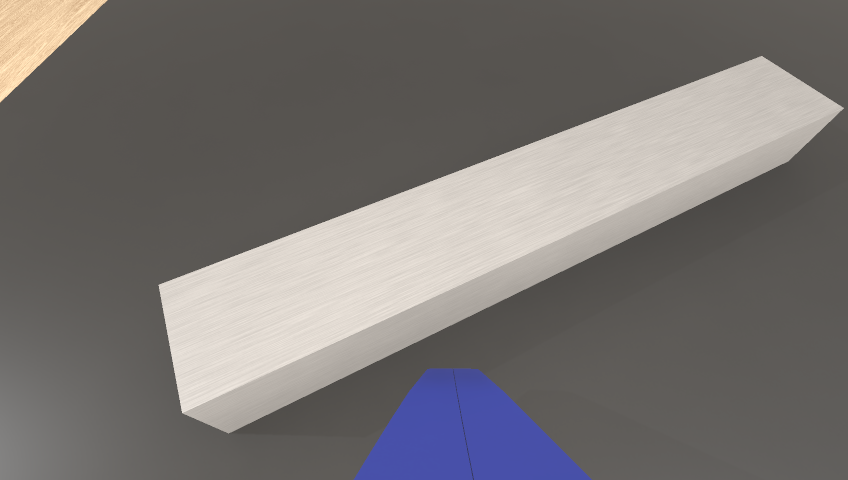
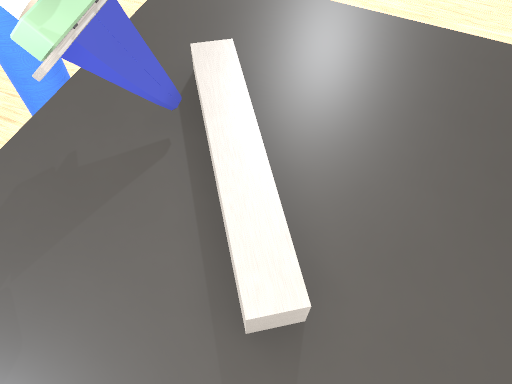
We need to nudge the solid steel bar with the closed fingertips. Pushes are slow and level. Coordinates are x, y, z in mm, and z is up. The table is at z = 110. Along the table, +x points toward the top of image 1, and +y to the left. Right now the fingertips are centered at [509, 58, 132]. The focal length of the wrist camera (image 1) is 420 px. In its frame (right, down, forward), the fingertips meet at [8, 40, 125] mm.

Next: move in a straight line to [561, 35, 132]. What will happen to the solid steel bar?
It slides, and turns clockwise by about 5° (seen from above).
